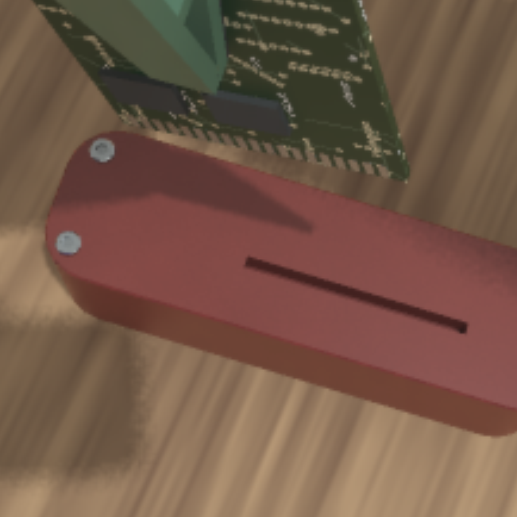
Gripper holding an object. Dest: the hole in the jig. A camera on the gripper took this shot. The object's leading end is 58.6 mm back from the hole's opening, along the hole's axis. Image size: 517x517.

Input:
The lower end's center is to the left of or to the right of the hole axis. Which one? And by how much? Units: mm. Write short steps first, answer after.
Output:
Lower end at (264, 147), hole at (356, 295)
Gap along the axis ≈ 58.6 mm
Pushed straight in, it lands at (259, 270)
Its miss has a component of 100.0 px left
Scale that way ≈ 5.56 px/mm
Offset = 100.0 / 5.56 = 18.0 mm
Answer: left, 18.0 mm

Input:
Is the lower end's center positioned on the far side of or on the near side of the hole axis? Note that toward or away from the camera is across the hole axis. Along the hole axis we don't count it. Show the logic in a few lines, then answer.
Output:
Lower end at (264, 147), hole at (356, 295)
Gap along the axis ≈ 58.6 mm
Pushed straight in, it lands at (259, 270)
Its miss has a component of 7.5 px to the far side
Scale that way ≈ 5.34 px/mm
Offset = 7.5 / 5.34 = 1.4 mm
Answer: far side

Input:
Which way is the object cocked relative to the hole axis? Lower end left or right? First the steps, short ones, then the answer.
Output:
Lower end at (264, 147)
10 mm back along its center line: (246, 114)
If it were straight, that would be at (265, 118)
The difference has a component of 19.2 px left
At about 7.84 px/mm, that's 19.2 / 7.84 = 2.4 mm
Its rear end leans asin(2.4 / 10) = 14° that way, so its lower end points right
Answer: right

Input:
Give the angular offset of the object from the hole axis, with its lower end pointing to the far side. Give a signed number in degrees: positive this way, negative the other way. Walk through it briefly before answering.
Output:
Lower end at (264, 147)
10 mm back along its center line: (246, 114)
If it were straight, that would be at (265, 118)
The difference has a component of 1.0 px to the far side
At about 7.28 px/mm, that's 1.0 / 7.28 = 0.1 mm
Its rear end leans asin(0.1 / 10) = 1° that way, so its lower end points to the near side
Answer: -1
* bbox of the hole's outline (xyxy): [243, 256, 468, 334]
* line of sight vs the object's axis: 28°
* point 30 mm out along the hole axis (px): (372, 244)
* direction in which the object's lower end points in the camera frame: [0.17, 0.29, 0.94]
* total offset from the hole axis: 18.0 mm
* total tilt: 14°
